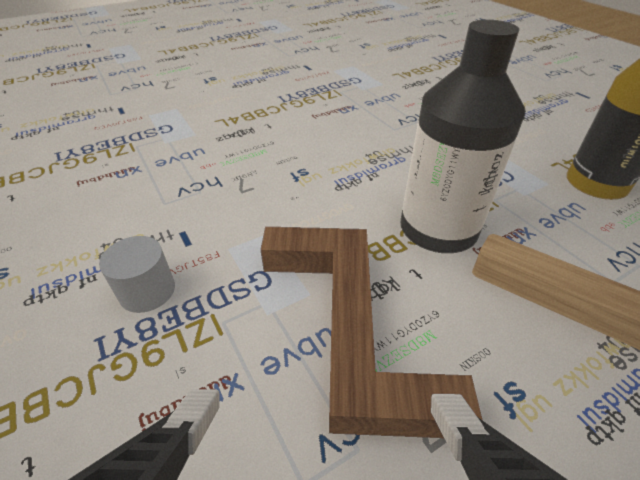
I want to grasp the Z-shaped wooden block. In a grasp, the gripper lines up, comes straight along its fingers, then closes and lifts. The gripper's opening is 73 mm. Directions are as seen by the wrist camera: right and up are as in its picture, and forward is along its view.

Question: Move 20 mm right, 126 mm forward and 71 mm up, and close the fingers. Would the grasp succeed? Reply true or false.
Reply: false
